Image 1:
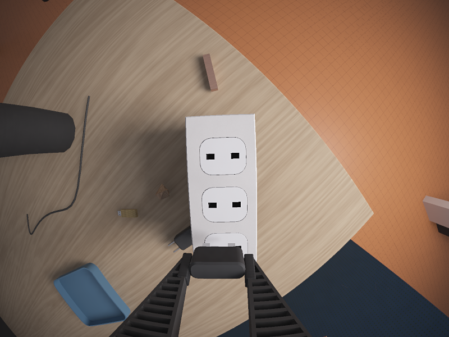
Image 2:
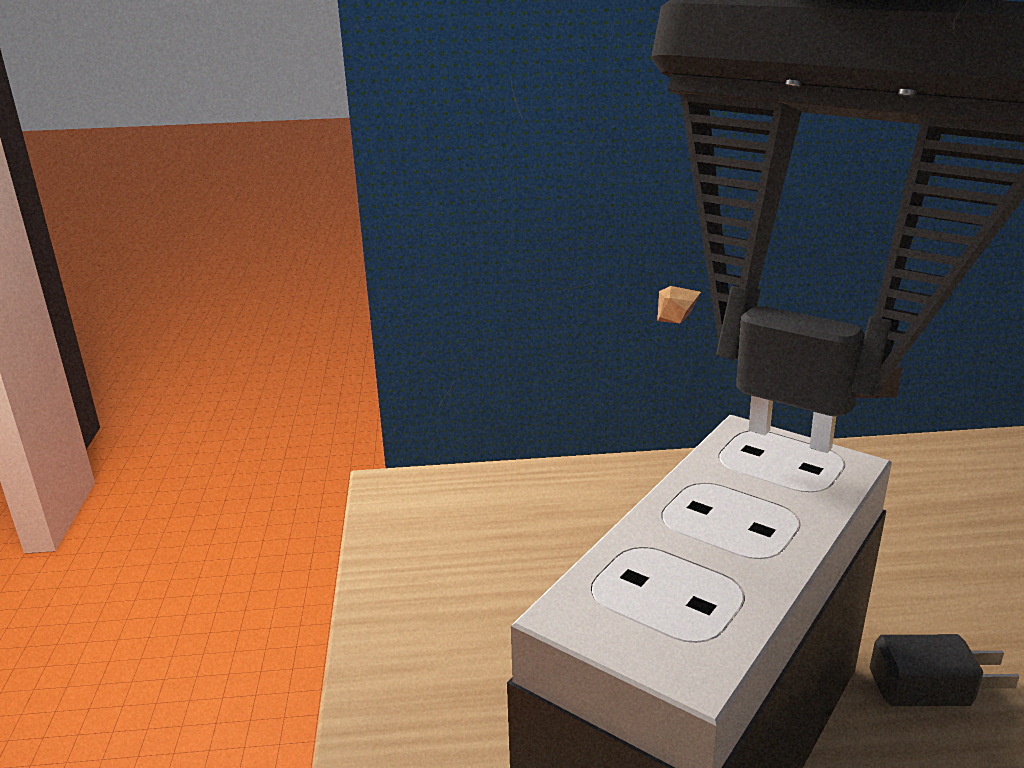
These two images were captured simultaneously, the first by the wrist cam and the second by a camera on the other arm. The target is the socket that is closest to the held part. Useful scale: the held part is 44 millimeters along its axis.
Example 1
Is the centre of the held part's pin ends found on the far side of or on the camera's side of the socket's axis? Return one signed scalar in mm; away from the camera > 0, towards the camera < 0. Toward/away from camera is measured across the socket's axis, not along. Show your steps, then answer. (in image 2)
Image 2: tip at [789, 440], socket at [781, 459]
Image 1: tip at [218, 245], socket at [226, 248]
Let g be the gap along the axis, d the offset away from image 2's camera, and s the offset to the right in image 2
s ≈ 1.9 mm
In image 2 it looks 6.9 mm out along the axis: 0.86 g + 0.51 d = 6.9
In image 1 it looks -2.8 mm out along the axis: 0.45 g + 0.83 d + 0.34 s = -2.8
Solving: g = 15.5 mm, d = -12.5 mm
=> -12.5

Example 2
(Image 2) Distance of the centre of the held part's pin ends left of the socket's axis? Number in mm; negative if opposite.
-1.9
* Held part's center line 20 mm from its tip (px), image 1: [218, 255]
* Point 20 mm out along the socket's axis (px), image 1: [225, 258]
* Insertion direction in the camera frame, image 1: [0.03, -0.08, 1.00]
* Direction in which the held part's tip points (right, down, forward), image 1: [0.01, -0.08, 1.00]
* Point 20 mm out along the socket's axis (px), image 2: [787, 411]
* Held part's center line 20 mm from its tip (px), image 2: [794, 388]
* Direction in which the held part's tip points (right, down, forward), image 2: [0.04, 0.90, 0.44]
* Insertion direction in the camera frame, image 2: [0.02, 0.89, 0.46]
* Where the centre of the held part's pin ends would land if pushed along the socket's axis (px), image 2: [784, 478]
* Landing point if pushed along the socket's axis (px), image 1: [219, 238]
